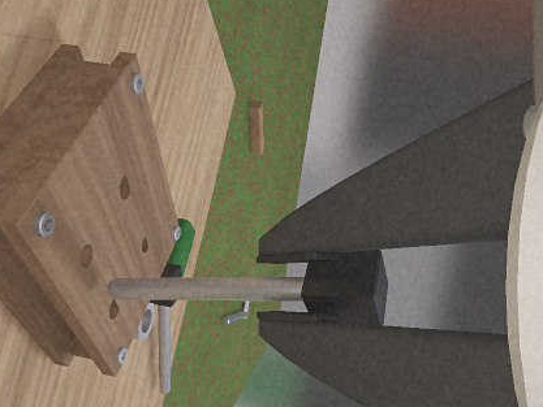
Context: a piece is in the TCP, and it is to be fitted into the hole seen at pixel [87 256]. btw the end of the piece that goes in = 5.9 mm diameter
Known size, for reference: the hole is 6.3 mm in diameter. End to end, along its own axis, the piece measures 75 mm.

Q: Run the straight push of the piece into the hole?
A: Not yet. Tilt the piece's rear end 9° toward the bottom of the picture and 15° to the far side, pivoting on its tip. Move the piece 8 mm toward the top of the picture and 8 mm to the near side. Then push it straight in.
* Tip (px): (110, 288)
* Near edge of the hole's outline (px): (80, 254)
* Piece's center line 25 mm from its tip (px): (187, 288)
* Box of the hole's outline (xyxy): [80, 244, 93, 267]
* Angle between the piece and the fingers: 30°
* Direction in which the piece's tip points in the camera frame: [-0.94, 0.00, 0.35]
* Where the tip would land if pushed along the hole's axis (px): (96, 286)
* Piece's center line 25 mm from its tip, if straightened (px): (196, 305)
